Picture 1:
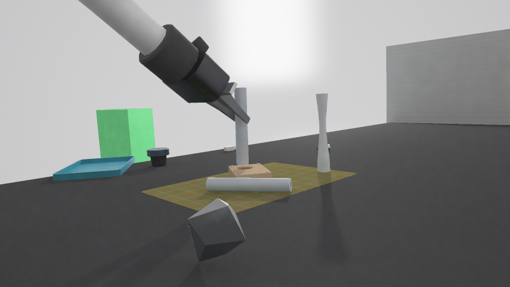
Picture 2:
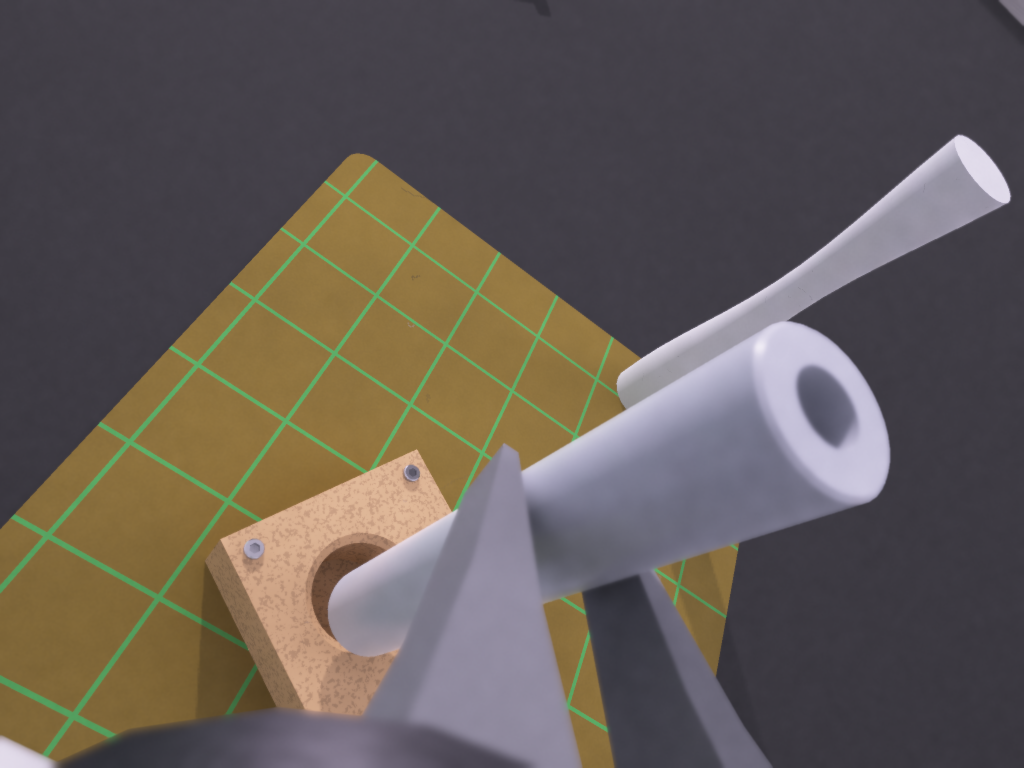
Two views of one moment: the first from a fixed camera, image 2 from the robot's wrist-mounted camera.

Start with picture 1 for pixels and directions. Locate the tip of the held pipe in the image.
(242, 164)
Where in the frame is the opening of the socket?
(244, 167)
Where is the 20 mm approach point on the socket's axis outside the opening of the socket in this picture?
(244, 155)
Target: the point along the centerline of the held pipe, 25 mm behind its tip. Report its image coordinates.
(242, 149)
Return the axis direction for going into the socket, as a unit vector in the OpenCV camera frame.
[0.05, 0.99, 0.12]
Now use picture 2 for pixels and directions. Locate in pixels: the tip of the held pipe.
(369, 610)
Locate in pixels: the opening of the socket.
(365, 591)
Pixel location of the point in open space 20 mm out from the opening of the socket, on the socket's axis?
(395, 573)
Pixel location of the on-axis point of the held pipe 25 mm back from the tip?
(414, 591)
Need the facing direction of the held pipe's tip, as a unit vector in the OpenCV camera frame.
[-0.52, 0.40, 0.75]
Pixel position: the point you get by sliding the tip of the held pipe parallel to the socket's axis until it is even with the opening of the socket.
(359, 616)
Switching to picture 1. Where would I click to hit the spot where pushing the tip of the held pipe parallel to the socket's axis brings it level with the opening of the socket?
(242, 168)
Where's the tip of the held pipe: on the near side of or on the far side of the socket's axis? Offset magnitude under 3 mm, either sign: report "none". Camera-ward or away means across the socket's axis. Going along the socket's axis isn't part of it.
near side
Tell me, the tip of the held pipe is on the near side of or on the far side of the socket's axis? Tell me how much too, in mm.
near side, 5 mm
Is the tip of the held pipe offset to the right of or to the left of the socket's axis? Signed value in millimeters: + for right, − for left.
-3
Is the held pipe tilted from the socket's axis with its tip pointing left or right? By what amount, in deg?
left, 1.1 deg
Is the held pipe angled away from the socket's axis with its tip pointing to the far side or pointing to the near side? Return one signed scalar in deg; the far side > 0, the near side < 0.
+1.6
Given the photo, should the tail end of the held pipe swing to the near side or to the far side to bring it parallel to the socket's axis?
far side
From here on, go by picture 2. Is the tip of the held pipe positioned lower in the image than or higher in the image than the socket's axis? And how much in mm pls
lower, 4 mm
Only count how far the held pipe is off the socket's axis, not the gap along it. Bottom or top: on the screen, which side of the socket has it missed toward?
bottom
